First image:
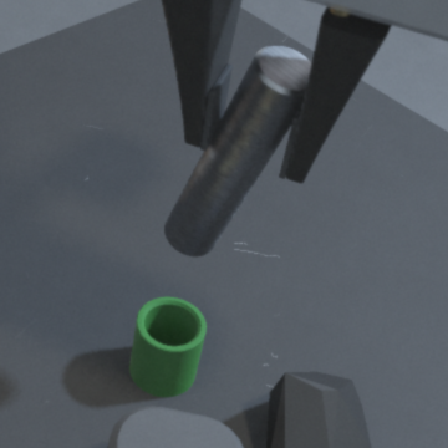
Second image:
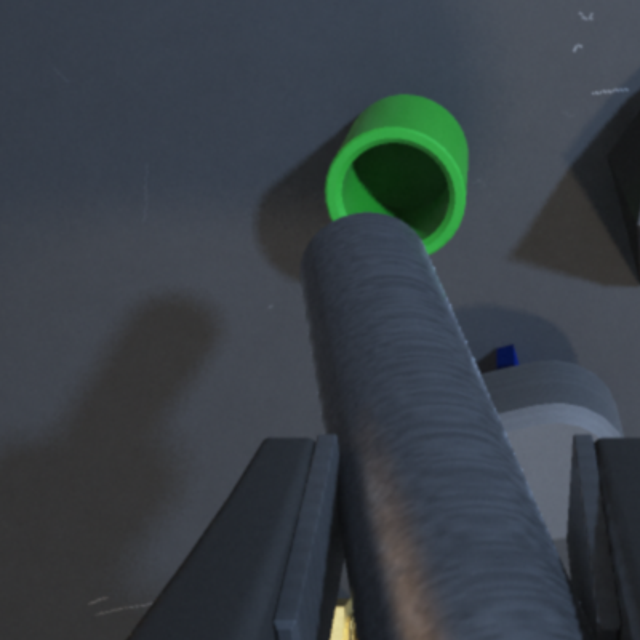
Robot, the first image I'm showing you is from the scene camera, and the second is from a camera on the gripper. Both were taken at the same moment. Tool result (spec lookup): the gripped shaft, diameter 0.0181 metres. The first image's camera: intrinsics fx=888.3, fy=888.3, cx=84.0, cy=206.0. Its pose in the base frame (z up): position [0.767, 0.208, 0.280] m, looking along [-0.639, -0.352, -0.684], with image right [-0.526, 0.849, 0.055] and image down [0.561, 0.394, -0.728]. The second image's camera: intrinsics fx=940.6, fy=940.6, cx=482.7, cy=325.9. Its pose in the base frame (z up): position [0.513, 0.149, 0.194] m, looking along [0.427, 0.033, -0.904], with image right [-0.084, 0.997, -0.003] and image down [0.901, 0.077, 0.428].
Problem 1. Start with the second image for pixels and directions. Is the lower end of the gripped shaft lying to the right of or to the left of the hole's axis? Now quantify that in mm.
1.4 mm left

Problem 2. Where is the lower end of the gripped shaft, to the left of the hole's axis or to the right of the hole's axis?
left

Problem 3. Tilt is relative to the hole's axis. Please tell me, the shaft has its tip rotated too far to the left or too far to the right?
Too far to the left.

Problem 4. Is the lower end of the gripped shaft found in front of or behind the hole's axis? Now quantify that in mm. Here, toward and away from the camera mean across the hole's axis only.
2.7 mm in front

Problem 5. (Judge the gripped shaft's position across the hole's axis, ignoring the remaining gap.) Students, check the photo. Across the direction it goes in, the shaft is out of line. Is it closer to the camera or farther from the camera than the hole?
Closer

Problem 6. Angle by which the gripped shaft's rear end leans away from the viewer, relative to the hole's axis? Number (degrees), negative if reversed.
0

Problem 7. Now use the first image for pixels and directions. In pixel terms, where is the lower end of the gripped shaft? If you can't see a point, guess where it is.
[188, 235]

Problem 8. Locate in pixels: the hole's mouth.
[171, 322]

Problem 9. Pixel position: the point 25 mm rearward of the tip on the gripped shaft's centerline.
[214, 192]

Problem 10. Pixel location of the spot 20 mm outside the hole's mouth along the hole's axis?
[178, 286]

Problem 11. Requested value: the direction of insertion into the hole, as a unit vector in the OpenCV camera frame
[-0.05, 0.73, 0.68]

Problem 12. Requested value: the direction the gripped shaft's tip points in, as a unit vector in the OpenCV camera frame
[-0.23, 0.57, 0.79]

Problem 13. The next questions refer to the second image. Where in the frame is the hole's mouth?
[395, 197]

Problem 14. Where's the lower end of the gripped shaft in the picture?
[364, 268]

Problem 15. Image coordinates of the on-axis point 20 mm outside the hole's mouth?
[384, 234]

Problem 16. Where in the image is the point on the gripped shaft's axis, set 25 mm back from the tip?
[391, 362]

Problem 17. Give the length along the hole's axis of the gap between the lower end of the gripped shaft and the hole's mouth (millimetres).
42.5

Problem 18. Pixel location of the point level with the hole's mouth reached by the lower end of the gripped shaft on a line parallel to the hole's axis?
[391, 181]

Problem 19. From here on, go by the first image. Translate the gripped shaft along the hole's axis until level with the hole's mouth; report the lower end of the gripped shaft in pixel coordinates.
[173, 316]
